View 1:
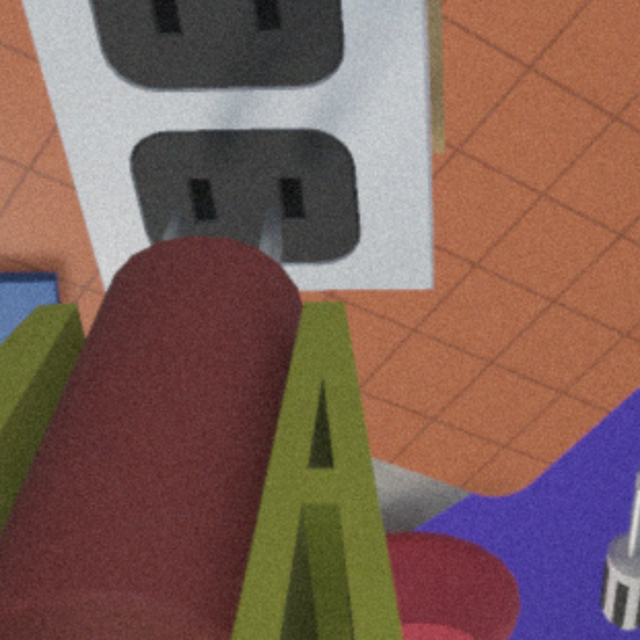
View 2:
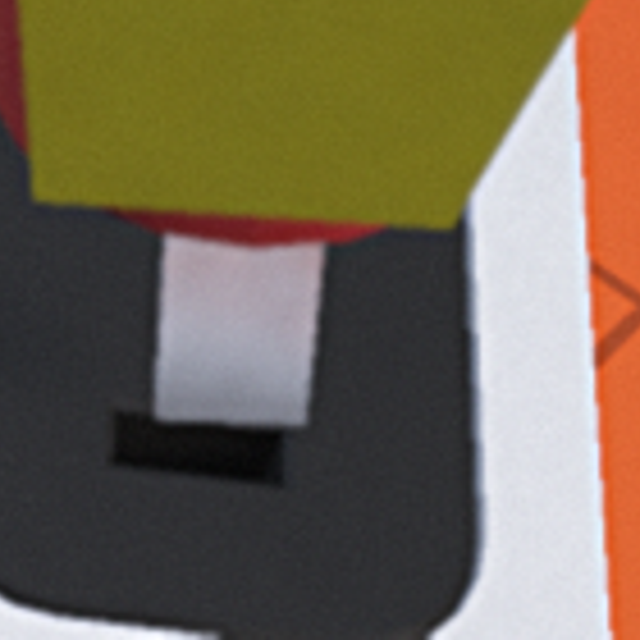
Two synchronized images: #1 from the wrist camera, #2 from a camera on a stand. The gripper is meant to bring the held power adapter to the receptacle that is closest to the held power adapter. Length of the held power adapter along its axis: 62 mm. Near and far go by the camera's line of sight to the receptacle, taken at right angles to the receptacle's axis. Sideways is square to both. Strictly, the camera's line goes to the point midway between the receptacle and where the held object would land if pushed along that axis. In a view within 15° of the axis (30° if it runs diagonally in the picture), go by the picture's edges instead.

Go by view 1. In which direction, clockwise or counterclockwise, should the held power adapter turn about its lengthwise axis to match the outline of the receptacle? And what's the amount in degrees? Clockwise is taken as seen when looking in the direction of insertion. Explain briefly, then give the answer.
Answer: Across its leading end, its midline runs from (176, 229) to (281, 224)
Matched to the receptacle, that would run from (176, 229) to (281, 224)
So it's rolled about 0°
Final answer: 0 deg

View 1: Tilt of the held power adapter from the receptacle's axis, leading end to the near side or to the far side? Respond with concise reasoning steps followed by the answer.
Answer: If it were straight, the held power adapter would be seen about 44° from end-on
It's seen about 34° from end-on
Its back end leans 44 - 34 = 10° to the near side, so its leading end points to the far side
Final answer: Far side

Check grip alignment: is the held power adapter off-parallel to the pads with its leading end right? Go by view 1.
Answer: No

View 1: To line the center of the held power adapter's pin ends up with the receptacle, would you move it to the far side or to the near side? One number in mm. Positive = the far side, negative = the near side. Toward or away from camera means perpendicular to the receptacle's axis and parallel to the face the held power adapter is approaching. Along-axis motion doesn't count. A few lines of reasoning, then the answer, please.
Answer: View 1: leading end at (228, 227), receptacle at (247, 201)
View 2: leading end at (227, 288), receptacle at (200, 317)
Let g be the gap along the axis, d the offset away from view 1's camera, and s the offset to the right in view 1
s ≈ -1.6 mm
In view 1 it looks 3.9 mm out along the axis: 0.67 g + 0.74 d + 0.01 s = 3.9
In view 2 it looks 0.6 mm across the axis (right is positive): 1.0 d + 0.01 s = 0.6
Solving: g = 5.2 mm, d = 0.6 mm
Final answer: -0.6
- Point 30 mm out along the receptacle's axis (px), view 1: (202, 380)
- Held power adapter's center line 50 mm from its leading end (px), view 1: (140, 560)
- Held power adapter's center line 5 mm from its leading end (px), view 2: (233, 218)
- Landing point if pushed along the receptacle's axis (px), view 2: (203, 350)
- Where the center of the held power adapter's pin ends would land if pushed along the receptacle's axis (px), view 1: (235, 202)
